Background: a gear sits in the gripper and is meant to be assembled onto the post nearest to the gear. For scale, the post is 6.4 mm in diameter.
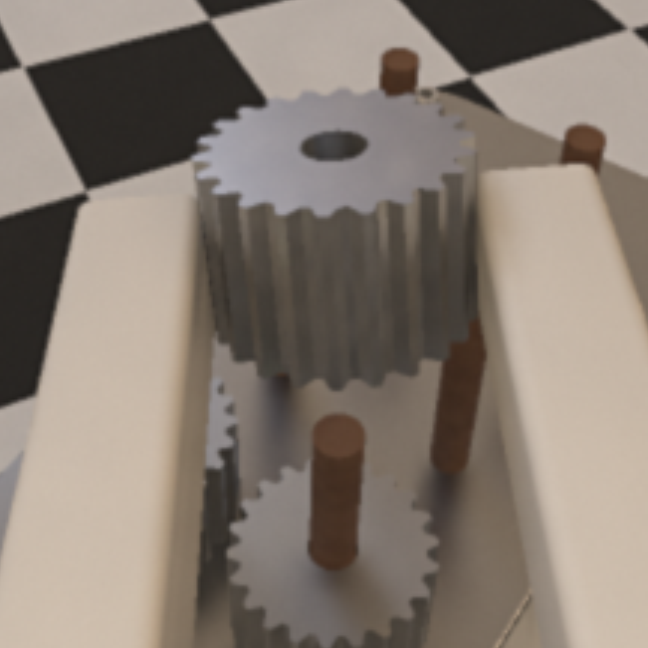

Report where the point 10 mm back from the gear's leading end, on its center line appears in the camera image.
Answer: (339, 226)

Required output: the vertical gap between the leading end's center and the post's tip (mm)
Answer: 22.6

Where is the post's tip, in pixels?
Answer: (338, 435)

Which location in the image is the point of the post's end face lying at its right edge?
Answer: (365, 436)

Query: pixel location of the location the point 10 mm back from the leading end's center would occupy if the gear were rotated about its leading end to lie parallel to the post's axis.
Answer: (348, 241)

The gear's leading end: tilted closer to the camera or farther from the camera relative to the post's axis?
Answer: closer

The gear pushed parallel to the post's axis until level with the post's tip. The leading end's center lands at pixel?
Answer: (338, 436)

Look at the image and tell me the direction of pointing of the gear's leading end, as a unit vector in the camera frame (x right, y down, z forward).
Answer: [0.05, 0.89, 0.46]

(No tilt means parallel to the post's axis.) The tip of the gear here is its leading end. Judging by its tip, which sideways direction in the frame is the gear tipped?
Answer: Right

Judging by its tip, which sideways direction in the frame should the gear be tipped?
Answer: Left

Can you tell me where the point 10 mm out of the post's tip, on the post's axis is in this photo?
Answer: (341, 381)
